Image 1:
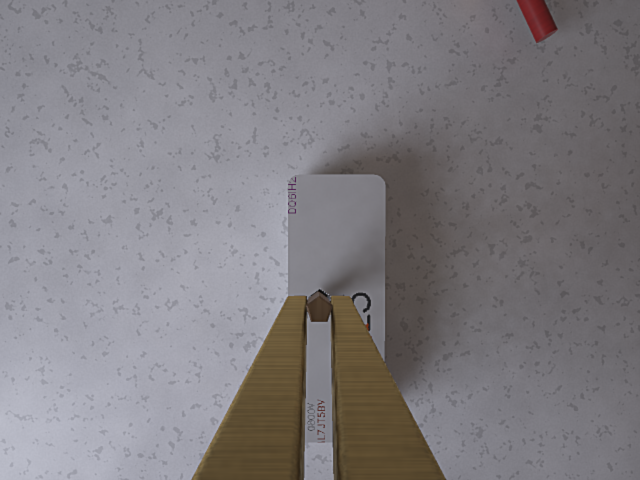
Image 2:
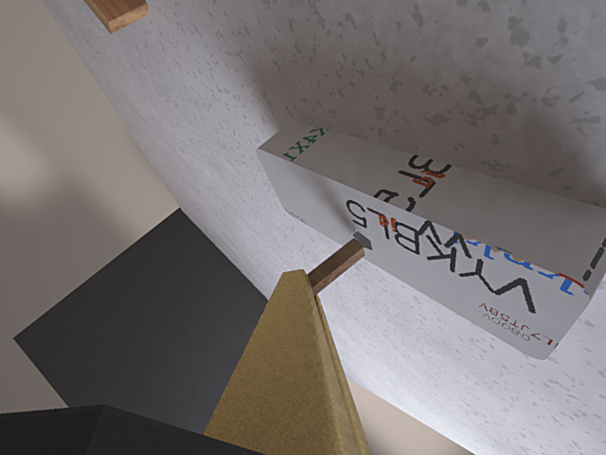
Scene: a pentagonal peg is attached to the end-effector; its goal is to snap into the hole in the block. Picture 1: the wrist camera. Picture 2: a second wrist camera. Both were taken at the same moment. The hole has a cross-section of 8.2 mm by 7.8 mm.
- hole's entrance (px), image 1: (319, 300)
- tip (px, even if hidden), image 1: (318, 301)
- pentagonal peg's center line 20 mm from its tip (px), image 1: (318, 305)
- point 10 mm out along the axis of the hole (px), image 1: (320, 307)
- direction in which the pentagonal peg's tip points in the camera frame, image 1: [-0.01, 0.13, 0.99]
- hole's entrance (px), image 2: (362, 240)
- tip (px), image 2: (358, 245)
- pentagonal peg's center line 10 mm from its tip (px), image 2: (334, 264)
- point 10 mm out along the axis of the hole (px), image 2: (342, 262)
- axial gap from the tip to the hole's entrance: 0.0019 m
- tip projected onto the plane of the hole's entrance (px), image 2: (362, 241)
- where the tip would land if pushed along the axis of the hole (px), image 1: (318, 300)
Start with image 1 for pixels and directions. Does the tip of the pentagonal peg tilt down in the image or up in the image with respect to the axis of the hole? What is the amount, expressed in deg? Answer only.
9 deg down
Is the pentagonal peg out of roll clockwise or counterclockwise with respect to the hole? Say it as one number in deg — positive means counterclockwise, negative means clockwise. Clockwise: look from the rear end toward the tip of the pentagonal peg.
0
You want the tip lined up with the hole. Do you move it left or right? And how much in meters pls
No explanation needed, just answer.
0.0007 m right
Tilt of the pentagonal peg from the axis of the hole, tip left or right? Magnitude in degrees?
0 deg
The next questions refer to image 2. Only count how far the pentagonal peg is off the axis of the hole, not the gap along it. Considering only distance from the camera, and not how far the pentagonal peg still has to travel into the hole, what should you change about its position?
Move it closer to the camera
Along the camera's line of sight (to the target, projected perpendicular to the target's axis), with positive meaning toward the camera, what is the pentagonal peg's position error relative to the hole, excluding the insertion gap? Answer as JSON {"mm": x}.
{"mm": -0.7}
